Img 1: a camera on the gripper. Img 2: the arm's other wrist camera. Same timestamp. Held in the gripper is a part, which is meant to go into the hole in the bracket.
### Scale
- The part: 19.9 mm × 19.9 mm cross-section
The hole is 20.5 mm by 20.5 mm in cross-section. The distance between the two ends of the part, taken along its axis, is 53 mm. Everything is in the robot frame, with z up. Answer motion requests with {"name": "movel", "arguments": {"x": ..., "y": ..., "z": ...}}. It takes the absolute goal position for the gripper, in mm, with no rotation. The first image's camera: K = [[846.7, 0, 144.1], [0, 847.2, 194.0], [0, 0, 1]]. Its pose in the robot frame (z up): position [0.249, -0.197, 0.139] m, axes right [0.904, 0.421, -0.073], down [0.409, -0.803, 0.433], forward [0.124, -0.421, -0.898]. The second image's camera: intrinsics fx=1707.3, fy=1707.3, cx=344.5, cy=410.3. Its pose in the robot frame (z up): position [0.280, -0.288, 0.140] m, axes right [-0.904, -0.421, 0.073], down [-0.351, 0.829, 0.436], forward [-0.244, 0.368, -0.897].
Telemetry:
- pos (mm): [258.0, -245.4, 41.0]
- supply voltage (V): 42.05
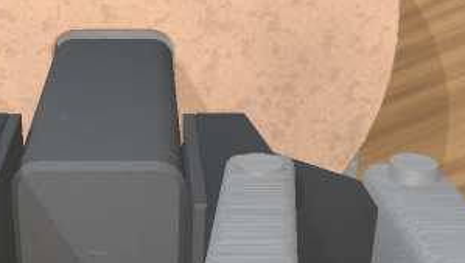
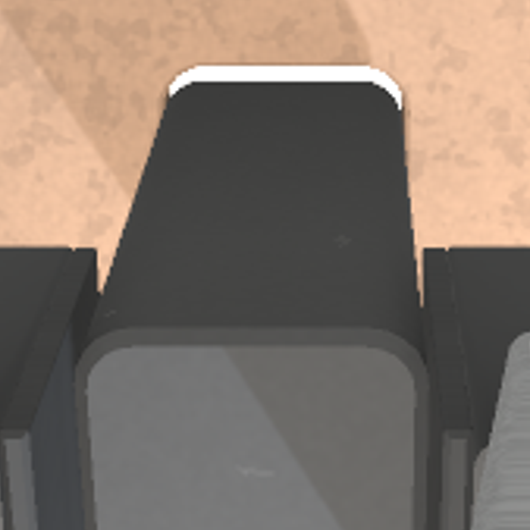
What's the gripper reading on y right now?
-245.4
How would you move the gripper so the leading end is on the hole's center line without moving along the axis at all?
{"name": "movel", "arguments": {"x": 258.0, "y": -245.3, "z": 41.0}}
